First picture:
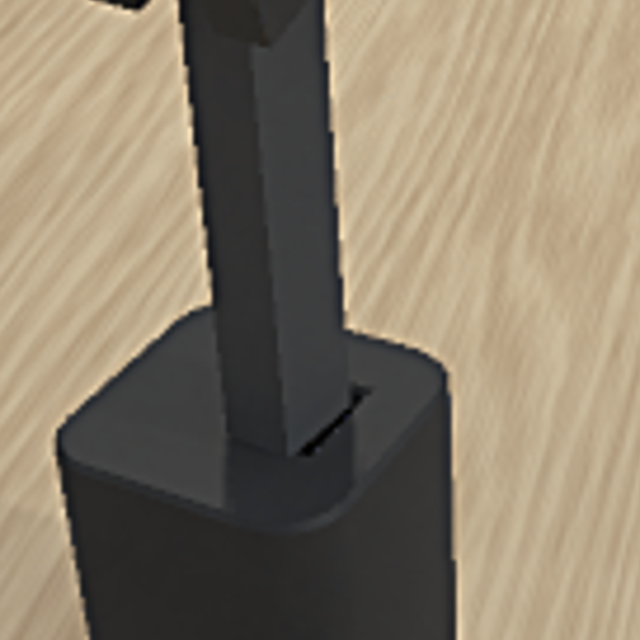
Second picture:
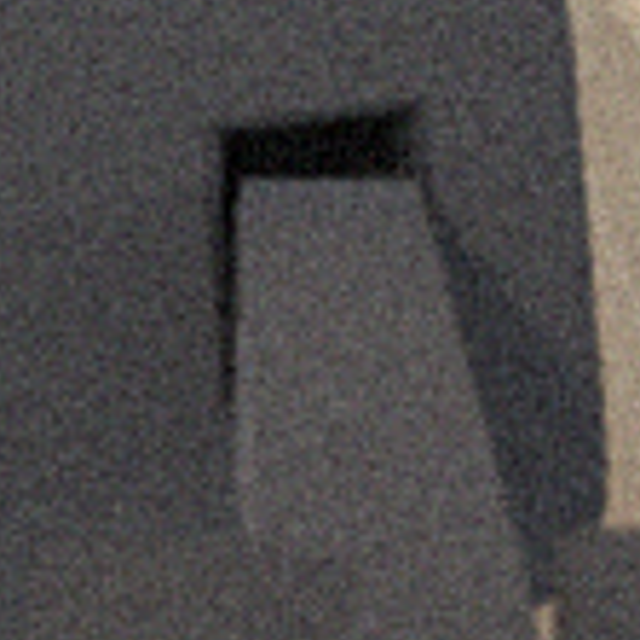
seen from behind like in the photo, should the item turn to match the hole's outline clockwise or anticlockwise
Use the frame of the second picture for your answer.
anticlockwise
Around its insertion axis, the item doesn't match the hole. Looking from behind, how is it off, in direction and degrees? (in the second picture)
Clockwise by 6°
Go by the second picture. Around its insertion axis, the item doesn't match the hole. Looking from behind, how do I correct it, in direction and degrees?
Counter-clockwise by 6°
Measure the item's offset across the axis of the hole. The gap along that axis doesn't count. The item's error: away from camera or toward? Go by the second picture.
Away from the camera.
